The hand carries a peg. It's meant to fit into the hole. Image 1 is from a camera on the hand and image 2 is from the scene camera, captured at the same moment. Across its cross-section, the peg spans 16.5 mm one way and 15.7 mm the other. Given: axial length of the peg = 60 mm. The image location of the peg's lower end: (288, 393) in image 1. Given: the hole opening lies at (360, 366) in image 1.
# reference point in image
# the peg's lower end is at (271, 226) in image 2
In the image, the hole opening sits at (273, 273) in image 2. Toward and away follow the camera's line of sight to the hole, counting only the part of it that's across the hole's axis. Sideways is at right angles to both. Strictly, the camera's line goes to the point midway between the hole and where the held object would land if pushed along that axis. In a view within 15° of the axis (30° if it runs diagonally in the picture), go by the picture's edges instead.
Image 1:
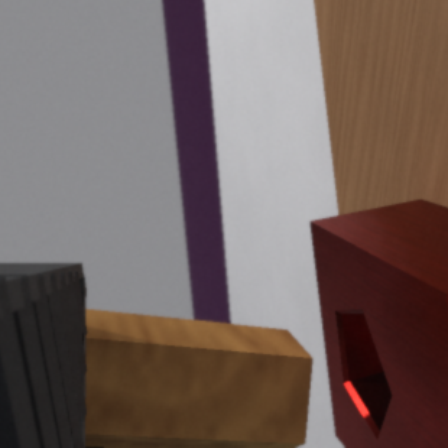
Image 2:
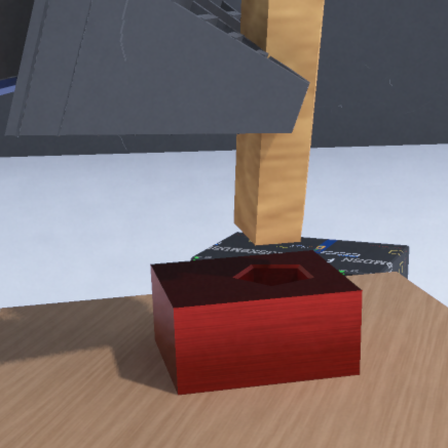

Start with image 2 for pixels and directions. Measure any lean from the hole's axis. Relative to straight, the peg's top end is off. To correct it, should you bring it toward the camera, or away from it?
away

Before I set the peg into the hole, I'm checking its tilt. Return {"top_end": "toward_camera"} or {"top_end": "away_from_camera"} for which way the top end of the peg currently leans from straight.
{"top_end": "toward_camera"}

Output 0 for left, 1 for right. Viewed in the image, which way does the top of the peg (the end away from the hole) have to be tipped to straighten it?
0

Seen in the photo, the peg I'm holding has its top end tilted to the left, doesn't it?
No

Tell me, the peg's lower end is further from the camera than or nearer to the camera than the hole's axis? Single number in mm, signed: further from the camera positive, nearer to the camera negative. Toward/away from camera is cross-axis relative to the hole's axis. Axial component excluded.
1

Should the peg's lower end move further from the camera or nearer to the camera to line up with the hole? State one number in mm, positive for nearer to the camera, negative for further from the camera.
1

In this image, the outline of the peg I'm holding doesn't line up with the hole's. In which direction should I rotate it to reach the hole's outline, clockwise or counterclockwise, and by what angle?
Counterclockwise, 20°.

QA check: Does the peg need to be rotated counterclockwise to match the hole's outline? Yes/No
Yes

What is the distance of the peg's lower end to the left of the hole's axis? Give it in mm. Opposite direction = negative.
0
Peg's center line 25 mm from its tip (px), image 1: (101, 380)
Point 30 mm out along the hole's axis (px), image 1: (145, 425)
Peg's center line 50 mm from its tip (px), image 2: (286, 2)
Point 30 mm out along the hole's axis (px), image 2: (272, 141)
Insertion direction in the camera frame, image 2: [0.03, 0.93, 0.38]
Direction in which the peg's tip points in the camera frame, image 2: [-0.02, 0.75, 0.66]
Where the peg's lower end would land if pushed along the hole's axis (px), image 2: (271, 272)
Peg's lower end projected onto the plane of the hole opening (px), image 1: (362, 373)

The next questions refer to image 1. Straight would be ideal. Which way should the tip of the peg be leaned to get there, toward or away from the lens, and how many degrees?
Toward the lens, 10°

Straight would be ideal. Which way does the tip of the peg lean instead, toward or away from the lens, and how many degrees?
Away from the lens, 10°
